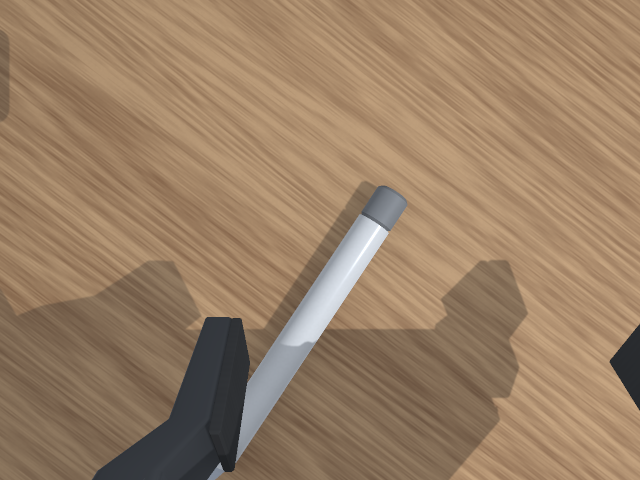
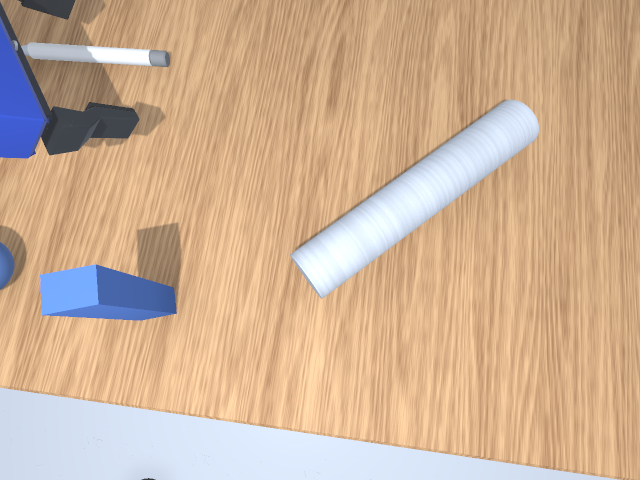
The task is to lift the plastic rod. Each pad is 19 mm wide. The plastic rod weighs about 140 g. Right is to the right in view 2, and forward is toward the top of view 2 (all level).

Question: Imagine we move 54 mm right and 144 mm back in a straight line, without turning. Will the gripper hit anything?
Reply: Yes.
